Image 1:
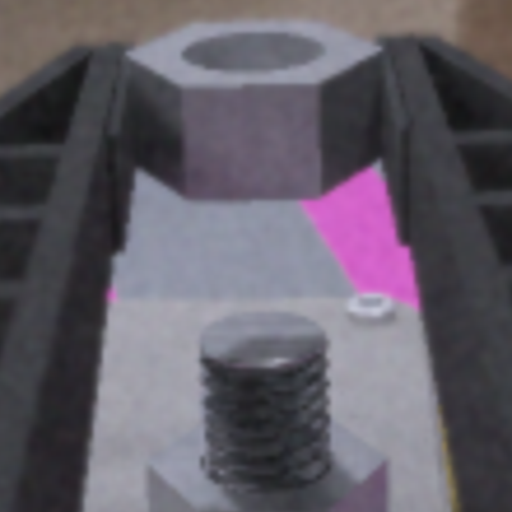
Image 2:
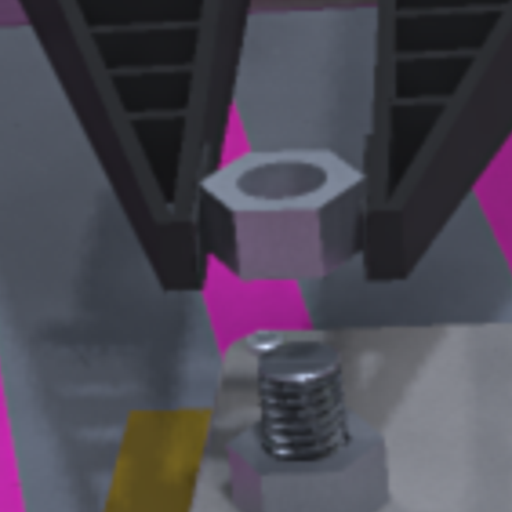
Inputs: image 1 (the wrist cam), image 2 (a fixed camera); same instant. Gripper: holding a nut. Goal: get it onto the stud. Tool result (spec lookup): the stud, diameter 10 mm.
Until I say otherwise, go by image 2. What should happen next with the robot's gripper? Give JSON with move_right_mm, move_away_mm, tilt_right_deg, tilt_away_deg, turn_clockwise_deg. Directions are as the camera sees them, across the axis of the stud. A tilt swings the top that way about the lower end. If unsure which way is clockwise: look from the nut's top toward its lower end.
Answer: {"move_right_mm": 0.0, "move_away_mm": 0.0, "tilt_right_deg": 0, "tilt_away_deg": 0, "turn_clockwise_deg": 0}
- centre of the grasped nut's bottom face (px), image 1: [256, 164]
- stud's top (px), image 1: [262, 334]
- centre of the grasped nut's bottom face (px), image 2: [288, 250]
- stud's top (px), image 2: [298, 358]
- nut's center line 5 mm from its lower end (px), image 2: [284, 209]
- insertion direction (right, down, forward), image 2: [0.06, 0.84, 0.54]
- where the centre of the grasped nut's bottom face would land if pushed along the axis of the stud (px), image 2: [298, 358]
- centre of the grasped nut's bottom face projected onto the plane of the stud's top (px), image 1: [262, 334]
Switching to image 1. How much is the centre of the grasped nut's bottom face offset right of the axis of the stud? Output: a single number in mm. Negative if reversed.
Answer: 0.0
